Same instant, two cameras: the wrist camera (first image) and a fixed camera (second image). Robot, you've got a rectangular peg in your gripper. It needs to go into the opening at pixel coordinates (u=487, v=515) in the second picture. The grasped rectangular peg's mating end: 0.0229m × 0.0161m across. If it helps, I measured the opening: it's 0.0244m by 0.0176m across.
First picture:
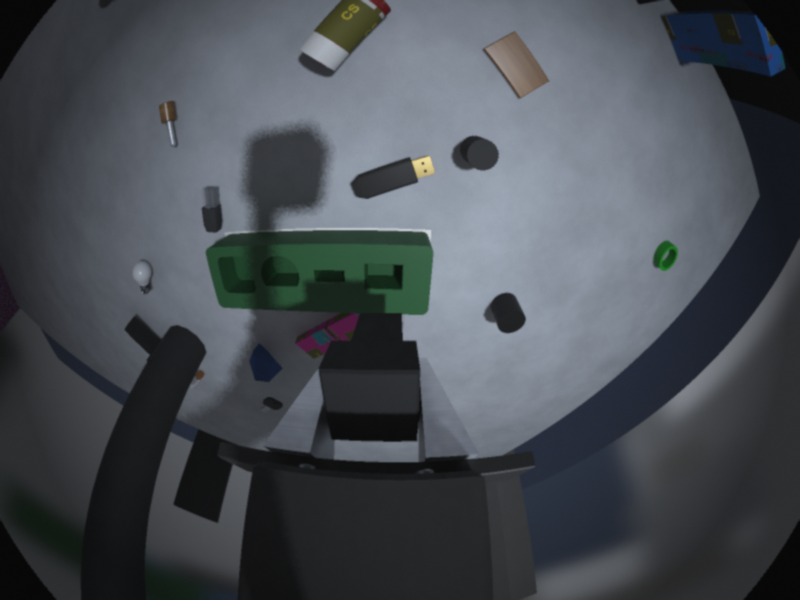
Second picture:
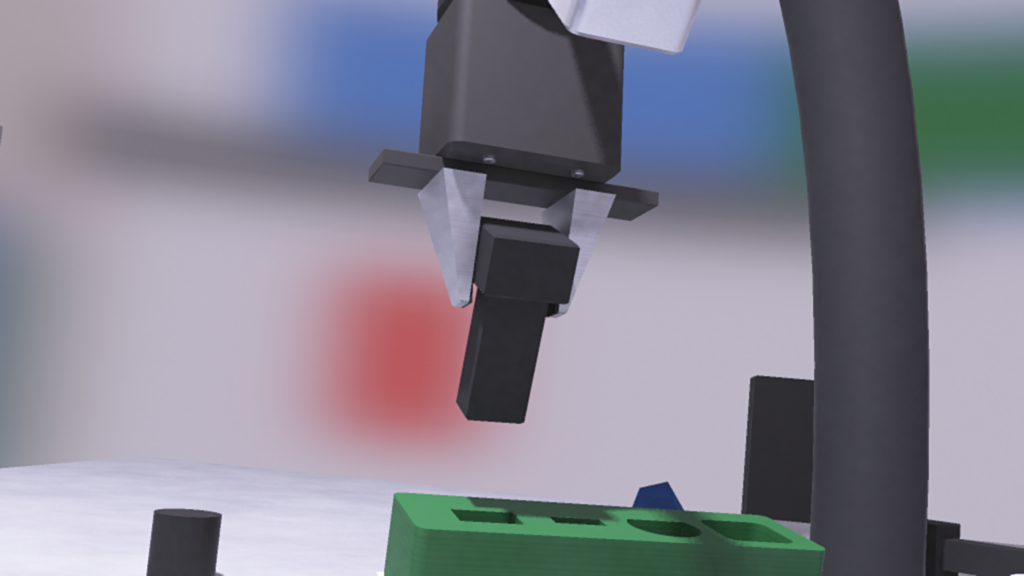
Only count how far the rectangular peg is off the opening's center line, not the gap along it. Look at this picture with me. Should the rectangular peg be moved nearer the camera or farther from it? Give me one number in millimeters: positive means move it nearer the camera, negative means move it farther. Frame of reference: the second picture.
+12.7 mm

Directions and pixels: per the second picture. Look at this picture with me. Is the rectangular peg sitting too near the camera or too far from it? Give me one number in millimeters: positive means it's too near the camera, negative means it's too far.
-12.7 mm

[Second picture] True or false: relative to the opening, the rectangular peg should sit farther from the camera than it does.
False

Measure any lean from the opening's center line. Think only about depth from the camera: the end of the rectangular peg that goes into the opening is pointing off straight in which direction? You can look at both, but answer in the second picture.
Away from the camera

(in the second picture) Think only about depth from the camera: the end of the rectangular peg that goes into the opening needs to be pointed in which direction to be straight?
Toward the camera

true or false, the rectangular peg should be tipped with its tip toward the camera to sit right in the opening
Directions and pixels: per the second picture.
true

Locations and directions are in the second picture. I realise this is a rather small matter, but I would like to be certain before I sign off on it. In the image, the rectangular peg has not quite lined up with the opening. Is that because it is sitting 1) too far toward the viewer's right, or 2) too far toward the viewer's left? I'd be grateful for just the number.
2

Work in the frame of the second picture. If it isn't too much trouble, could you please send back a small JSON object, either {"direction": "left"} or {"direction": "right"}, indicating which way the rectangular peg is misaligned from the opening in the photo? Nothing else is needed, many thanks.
{"direction": "left"}

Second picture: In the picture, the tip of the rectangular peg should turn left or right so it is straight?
right
